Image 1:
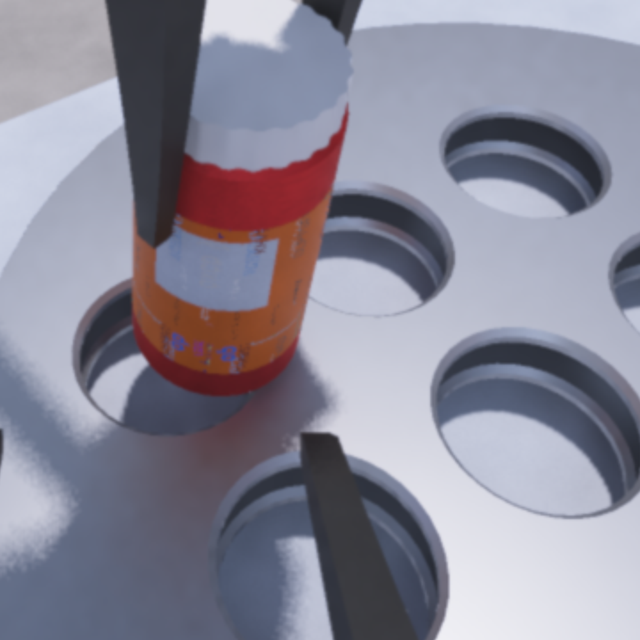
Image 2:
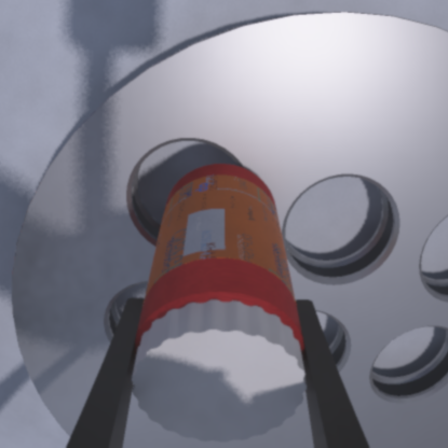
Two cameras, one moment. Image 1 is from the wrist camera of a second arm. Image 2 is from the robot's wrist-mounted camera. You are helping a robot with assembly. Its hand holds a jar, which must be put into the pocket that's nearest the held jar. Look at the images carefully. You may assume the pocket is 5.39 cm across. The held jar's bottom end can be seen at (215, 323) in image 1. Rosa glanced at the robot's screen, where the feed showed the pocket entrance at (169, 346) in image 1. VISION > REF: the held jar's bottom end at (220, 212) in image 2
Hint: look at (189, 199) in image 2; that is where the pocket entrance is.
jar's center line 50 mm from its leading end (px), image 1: (227, 216)
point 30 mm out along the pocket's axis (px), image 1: (165, 280)
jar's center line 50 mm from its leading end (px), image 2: (220, 276)
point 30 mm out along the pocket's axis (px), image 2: (185, 226)
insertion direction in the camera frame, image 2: [-0.01, -0.21, 0.98]
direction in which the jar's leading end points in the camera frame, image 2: [0.00, -0.31, 0.95]
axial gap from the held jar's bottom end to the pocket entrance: 2.4 mm
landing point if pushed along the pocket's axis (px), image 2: (220, 210)
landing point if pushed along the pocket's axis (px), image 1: (215, 328)

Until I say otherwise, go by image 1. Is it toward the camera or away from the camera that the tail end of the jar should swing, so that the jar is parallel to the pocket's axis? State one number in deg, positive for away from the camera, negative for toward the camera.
4.3

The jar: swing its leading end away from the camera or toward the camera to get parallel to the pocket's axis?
toward

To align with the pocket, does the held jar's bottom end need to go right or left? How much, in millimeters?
left, 13.7 mm

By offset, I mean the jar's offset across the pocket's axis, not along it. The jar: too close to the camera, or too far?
Too far

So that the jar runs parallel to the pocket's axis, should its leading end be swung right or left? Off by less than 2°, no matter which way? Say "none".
right

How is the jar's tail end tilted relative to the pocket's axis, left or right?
right

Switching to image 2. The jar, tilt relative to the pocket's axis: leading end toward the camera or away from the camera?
toward

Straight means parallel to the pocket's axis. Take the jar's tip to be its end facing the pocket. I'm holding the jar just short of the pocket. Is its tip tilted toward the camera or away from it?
Toward the camera.

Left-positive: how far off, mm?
-14.5 mm

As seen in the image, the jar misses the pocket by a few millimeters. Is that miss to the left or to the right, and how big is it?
To the right, 14.5 mm
